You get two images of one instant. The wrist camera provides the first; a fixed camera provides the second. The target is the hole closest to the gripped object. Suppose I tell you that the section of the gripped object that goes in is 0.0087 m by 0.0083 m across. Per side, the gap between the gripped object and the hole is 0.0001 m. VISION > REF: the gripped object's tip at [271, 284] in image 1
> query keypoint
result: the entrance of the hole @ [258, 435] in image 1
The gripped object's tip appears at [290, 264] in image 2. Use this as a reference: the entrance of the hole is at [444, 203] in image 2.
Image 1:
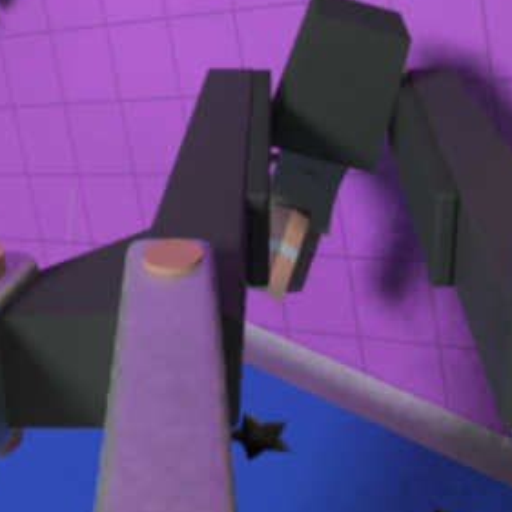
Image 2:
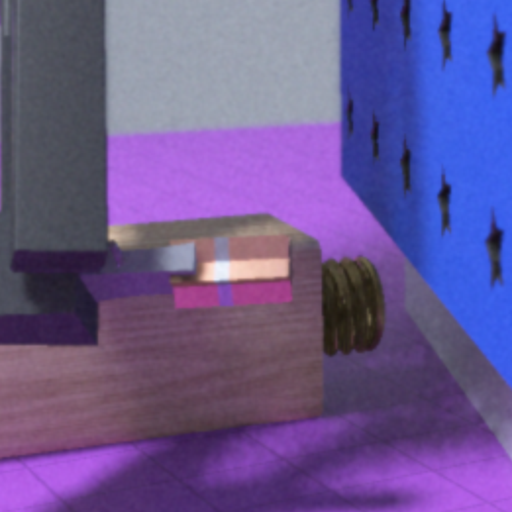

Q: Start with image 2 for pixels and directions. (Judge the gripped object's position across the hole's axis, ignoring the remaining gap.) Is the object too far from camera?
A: No
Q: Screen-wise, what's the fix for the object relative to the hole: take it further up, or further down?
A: Take it further up on the screen.
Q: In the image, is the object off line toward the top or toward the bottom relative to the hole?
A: Toward the bottom
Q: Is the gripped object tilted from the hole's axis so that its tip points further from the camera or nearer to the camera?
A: Nearer
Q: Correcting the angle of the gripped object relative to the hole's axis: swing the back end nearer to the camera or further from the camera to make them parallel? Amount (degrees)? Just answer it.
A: 9.8 degrees nearer
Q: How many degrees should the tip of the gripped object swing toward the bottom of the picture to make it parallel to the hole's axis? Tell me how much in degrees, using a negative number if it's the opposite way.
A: 0.8
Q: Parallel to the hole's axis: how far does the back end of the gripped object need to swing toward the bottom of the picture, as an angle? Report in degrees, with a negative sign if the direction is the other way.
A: -0.8
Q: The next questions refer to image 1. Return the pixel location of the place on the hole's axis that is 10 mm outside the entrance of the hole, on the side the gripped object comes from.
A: [266, 376]
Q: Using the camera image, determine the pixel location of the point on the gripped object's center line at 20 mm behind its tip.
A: [311, 163]
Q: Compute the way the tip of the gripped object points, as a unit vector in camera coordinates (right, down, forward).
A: [-0.27, 0.90, 0.35]
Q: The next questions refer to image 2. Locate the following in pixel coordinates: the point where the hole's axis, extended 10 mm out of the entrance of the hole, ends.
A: [366, 206]
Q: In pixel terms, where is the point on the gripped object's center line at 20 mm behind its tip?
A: [122, 273]
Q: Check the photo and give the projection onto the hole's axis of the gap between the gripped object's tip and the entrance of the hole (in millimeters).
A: 20
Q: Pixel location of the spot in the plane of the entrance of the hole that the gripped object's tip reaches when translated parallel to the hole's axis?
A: [450, 258]
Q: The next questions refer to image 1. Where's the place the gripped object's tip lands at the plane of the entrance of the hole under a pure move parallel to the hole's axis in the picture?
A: [256, 401]
